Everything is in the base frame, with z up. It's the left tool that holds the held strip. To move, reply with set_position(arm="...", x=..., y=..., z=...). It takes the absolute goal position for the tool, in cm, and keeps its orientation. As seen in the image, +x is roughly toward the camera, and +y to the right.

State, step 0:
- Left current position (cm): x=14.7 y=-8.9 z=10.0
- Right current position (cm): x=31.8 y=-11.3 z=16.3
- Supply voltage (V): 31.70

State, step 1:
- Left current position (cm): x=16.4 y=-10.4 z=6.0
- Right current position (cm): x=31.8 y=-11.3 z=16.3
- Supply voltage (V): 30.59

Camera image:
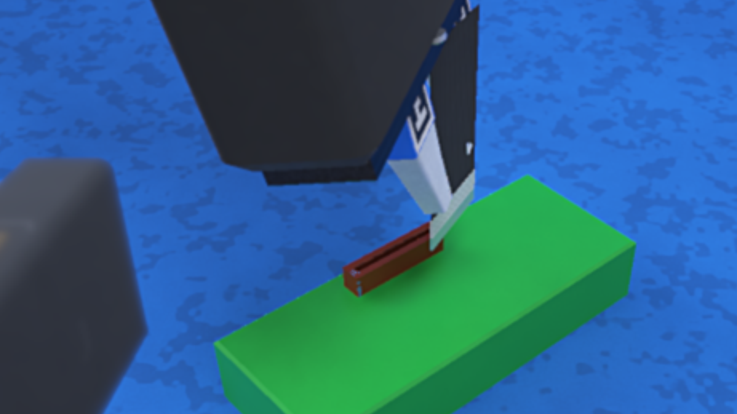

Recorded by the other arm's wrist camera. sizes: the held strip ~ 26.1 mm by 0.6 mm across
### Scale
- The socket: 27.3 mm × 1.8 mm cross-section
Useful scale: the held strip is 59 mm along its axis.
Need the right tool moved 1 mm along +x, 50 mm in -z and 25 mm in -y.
set_position(arm="right", x=31.9, y=-13.8, z=11.3)

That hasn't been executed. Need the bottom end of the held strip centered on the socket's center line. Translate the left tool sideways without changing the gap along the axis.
set_position(arm="left", x=16.0, y=-12.0, z=6.0)
